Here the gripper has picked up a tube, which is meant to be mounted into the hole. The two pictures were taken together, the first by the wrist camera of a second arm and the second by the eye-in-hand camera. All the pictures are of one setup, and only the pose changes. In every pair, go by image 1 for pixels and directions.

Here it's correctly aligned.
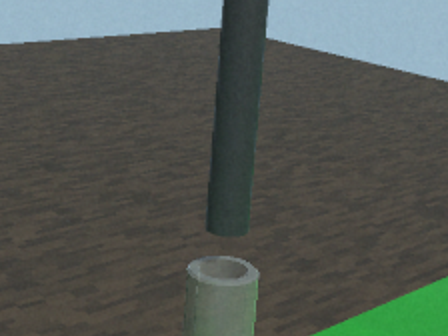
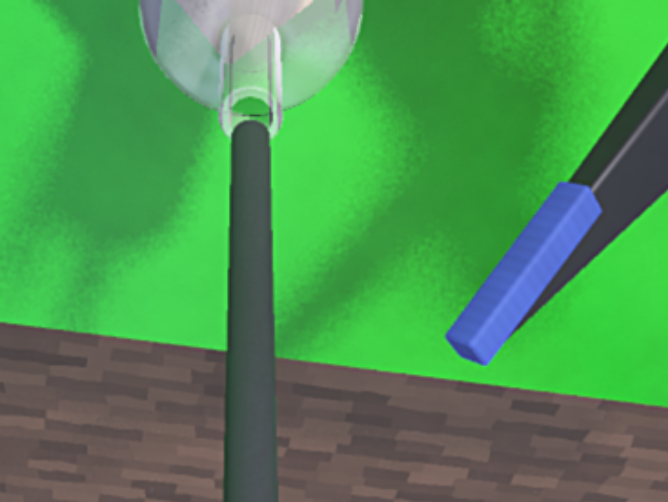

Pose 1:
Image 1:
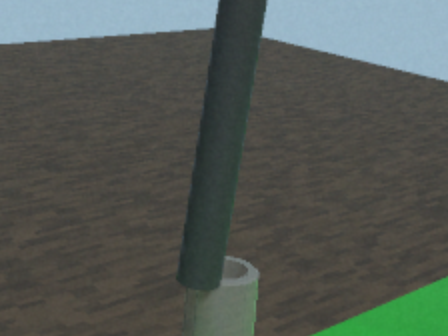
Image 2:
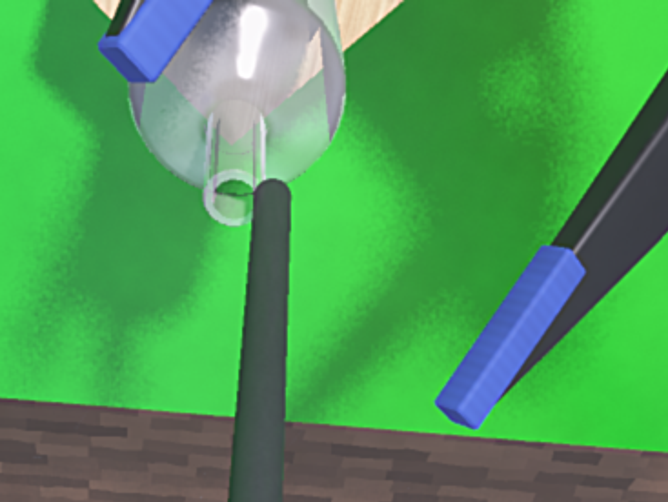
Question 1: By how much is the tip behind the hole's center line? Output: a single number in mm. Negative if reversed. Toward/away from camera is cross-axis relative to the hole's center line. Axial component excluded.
-6.8

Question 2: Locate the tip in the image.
(198, 280)

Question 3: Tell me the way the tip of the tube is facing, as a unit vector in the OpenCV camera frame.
[-0.15, 0.97, 0.20]

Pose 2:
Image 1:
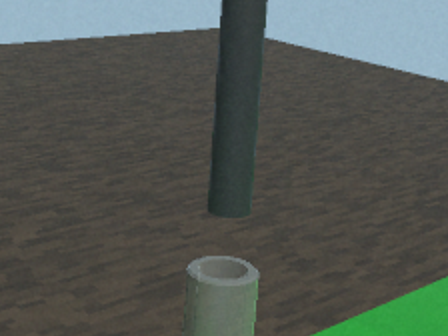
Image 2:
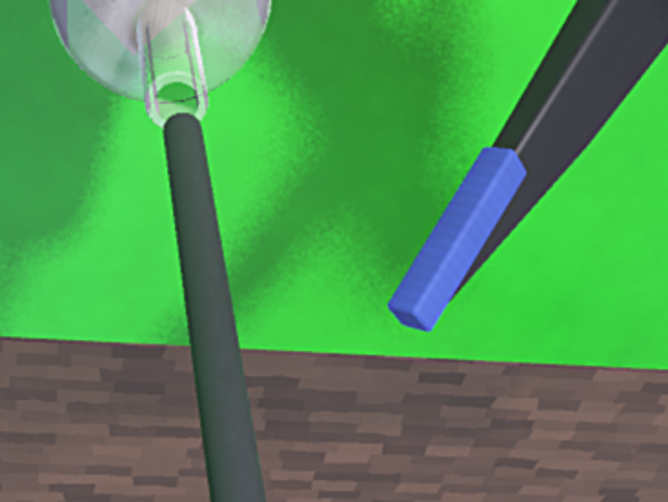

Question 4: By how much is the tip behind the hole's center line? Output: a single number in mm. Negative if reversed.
-0.4

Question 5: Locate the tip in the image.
(229, 210)

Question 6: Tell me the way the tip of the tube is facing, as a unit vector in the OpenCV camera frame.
[-0.07, 0.98, 0.19]

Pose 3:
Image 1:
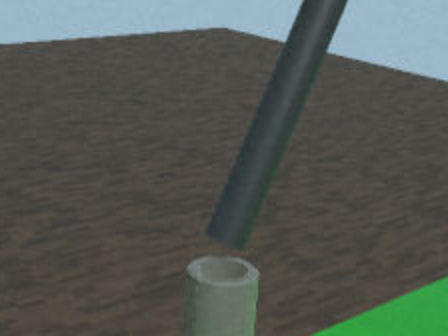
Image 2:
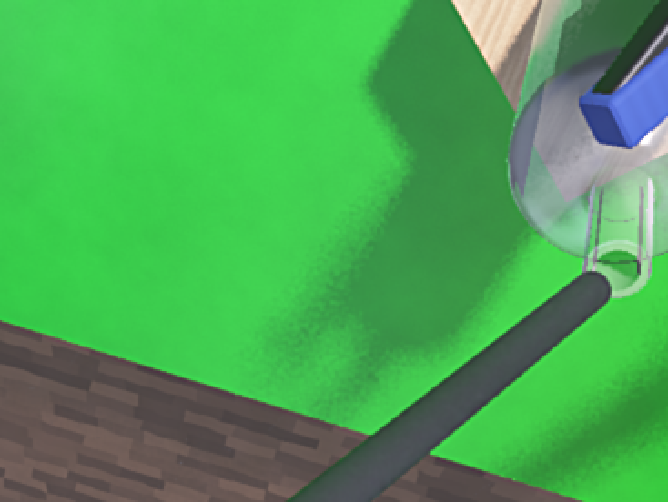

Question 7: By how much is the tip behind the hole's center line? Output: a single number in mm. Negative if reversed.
4.8

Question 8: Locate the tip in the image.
(224, 241)

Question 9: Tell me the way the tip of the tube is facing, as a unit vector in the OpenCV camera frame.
[-0.39, 0.92, -0.08]

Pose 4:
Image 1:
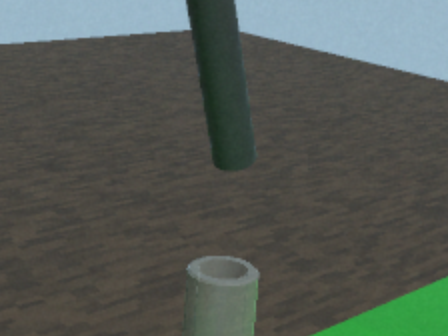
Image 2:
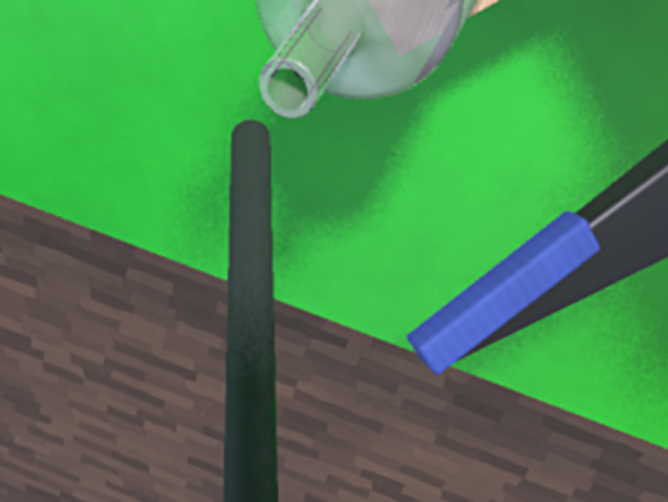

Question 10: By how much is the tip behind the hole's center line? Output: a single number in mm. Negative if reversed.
0.1

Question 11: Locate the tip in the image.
(234, 158)

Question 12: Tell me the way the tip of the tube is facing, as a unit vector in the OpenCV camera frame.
[0.13, 0.87, 0.47]

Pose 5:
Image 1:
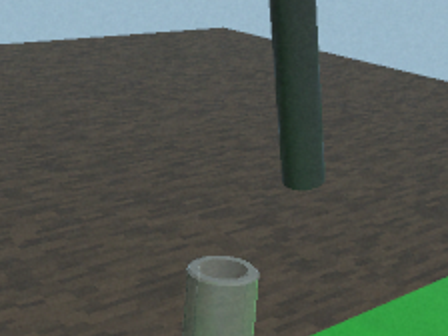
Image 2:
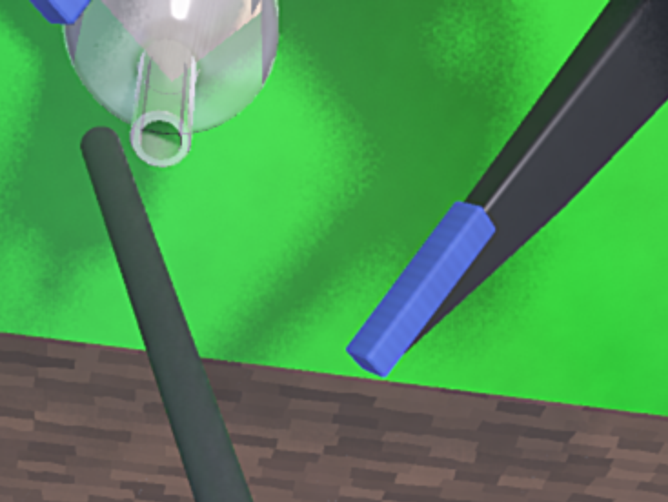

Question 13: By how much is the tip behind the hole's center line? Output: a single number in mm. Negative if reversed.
4.0

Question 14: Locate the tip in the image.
(303, 179)

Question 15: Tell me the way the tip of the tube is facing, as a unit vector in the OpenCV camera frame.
[0.08, 0.92, 0.40]
